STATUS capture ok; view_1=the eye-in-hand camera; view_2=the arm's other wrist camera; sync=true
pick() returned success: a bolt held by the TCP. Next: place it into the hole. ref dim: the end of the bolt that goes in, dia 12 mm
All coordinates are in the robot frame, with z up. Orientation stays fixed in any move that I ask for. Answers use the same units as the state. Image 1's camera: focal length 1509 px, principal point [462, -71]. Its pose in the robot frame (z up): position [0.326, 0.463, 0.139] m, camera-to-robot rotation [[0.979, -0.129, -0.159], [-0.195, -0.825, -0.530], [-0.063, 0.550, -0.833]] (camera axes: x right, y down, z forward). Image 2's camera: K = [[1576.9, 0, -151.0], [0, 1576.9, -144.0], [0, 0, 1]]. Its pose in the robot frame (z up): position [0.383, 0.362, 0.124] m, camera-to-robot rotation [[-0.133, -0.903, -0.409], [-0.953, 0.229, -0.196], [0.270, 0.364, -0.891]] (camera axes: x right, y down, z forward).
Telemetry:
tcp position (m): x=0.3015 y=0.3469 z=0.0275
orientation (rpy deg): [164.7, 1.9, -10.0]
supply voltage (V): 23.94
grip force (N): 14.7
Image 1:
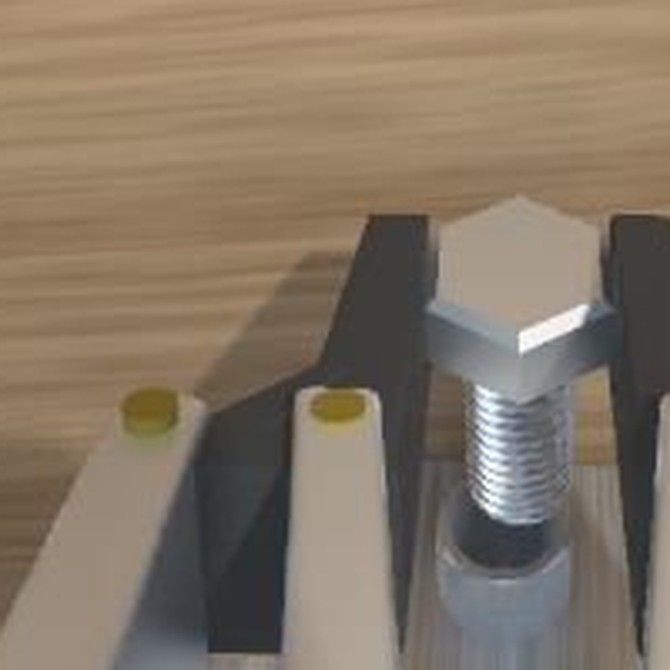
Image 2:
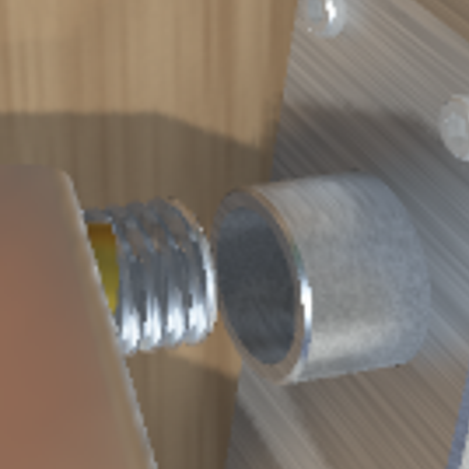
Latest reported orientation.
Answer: [164.7, 1.9, -10.0]

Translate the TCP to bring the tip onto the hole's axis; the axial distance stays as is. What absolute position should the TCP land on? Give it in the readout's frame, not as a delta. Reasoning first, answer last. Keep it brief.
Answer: Now at x=0.3015 y=0.3469 z=0.0275
Move by x=-0.0019 y=0.0003 z=0.0009
x: 0.3015 - 0.0019 = 0.2996
y: 0.3469 + 0.0003 = 0.3472
z: 0.0275 + 0.0009 = 0.0284
Final answer: x=0.2996 y=0.3472 z=0.0284
